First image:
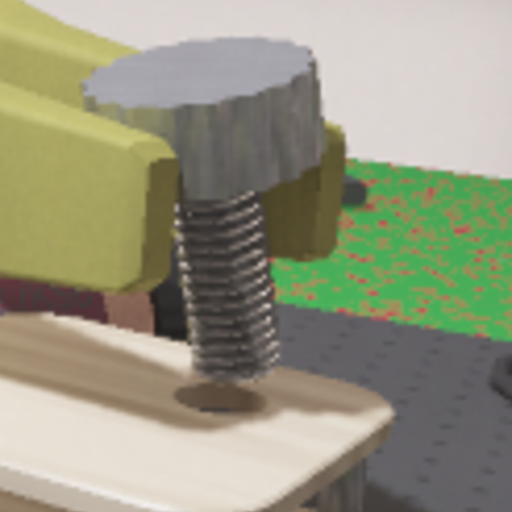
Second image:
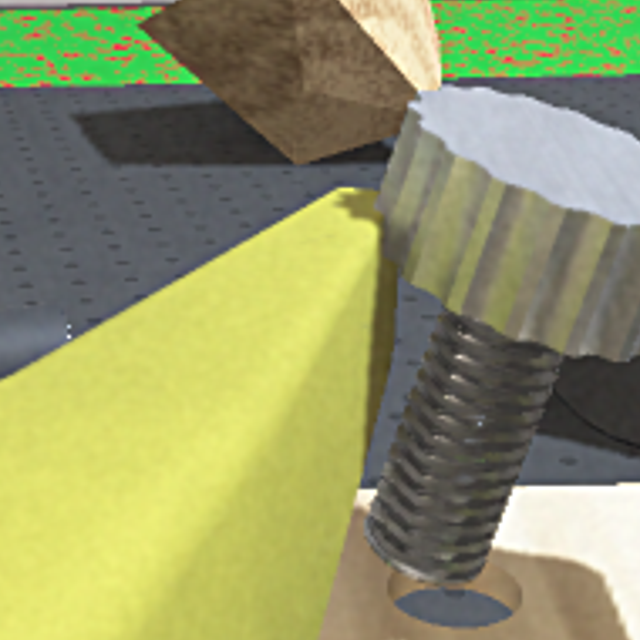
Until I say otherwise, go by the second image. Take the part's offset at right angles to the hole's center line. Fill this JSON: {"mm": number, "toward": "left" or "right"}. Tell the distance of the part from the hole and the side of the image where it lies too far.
{"mm": 2.7, "toward": "left"}
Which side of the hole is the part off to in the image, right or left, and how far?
Left, 2.7 mm
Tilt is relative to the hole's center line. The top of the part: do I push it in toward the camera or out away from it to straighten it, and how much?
Out away from the camera, 3.5 degrees
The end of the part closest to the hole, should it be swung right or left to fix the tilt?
It should be swung right.
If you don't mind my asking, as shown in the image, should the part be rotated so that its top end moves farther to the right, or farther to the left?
Its top end should move 15.4° farther to the left.
